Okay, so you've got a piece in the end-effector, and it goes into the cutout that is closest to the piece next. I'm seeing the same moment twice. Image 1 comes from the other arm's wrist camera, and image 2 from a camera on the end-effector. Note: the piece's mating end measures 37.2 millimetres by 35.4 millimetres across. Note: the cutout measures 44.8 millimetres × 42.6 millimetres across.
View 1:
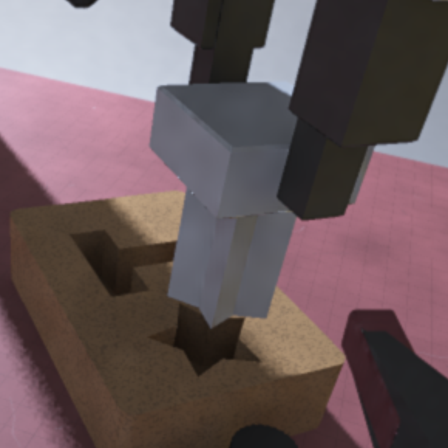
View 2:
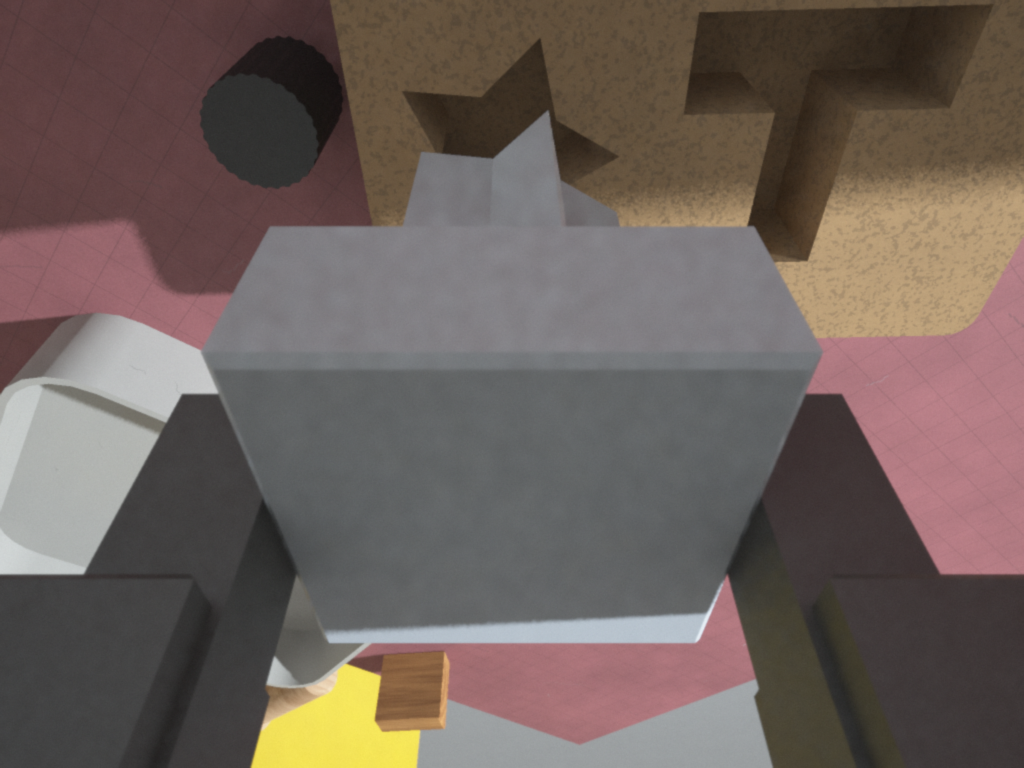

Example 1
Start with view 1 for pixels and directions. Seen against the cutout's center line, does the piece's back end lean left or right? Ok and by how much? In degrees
right, 1°
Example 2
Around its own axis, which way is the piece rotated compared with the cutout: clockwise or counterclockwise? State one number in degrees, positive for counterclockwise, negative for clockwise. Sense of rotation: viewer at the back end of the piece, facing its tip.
-1
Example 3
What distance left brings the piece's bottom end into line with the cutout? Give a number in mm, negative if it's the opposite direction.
1.4
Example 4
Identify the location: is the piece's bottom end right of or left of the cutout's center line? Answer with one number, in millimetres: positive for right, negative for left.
1.4
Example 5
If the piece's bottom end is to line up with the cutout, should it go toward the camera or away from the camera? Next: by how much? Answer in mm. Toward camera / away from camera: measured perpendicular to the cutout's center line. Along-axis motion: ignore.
toward, 2.9 mm
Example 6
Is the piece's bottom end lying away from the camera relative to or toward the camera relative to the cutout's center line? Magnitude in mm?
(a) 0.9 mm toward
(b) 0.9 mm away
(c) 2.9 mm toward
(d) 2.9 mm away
d
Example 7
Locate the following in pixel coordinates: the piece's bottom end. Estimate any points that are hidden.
(218, 298)
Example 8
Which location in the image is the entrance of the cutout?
(206, 338)
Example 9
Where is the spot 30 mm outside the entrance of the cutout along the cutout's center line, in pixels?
(220, 273)
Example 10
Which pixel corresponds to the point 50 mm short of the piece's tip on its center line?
(247, 174)
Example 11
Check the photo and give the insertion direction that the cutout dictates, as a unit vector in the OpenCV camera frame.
[-0.09, 0.77, 0.63]
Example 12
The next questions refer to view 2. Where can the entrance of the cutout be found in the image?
(504, 159)
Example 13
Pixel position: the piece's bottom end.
(512, 212)
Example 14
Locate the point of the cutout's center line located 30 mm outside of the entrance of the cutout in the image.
(502, 232)
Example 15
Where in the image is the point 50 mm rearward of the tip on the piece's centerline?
(512, 399)
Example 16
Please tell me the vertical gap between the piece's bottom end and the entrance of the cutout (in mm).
17.3 mm
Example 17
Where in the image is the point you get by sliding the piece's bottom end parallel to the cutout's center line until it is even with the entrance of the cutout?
(511, 172)
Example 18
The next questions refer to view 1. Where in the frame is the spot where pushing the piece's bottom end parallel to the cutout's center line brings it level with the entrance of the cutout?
(210, 334)
